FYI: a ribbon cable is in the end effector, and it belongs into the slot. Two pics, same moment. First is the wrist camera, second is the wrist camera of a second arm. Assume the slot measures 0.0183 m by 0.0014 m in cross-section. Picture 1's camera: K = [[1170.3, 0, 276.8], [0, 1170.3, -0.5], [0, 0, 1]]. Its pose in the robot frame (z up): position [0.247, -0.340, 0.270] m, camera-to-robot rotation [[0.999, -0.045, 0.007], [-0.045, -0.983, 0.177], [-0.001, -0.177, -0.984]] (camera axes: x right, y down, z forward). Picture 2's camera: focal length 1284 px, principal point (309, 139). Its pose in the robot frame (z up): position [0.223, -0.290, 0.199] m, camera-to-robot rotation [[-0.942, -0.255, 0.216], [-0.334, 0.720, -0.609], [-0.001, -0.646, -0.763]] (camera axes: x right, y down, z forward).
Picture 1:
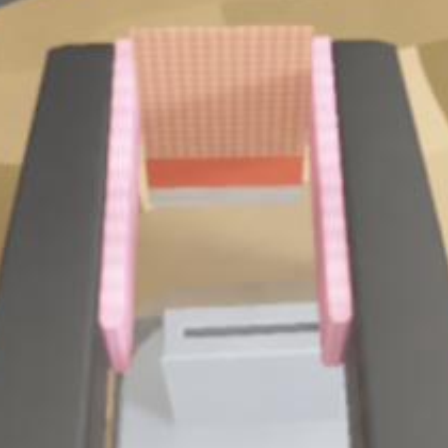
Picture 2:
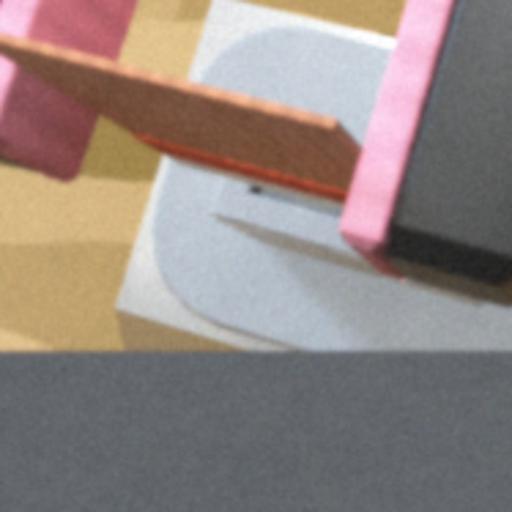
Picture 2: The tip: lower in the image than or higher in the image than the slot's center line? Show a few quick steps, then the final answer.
Tip at (304, 193), slot at (348, 212)
Gap along the axis ≈ 28.6 mm
Pushed straight in, it lands at (361, 241)
Its miss has a component of 28.8 px down in the image
Scale that way ≈ 11.37 px/mm
Offset = 28.8 / 11.37 = 2.5 mm
=> lower
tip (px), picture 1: (225, 203)
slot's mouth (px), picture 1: (251, 328)
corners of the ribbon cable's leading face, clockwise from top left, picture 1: (150, 202), (300, 198), (300, 204), (149, 207)
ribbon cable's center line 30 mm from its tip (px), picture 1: (222, 40)
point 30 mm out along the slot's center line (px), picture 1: (241, 211)
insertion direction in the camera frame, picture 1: [0.02, 0.66, 0.75]
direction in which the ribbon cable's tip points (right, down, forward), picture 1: [-0.02, 0.65, 0.76]
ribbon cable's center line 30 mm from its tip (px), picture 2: (152, 82)
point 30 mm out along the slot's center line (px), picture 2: (282, 152)
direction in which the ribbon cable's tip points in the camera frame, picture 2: [0.22, 0.20, 0.96]
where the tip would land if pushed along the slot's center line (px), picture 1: (237, 314)
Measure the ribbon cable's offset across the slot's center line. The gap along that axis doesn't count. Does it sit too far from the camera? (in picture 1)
Yes.
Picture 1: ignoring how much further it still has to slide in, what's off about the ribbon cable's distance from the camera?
it's too far
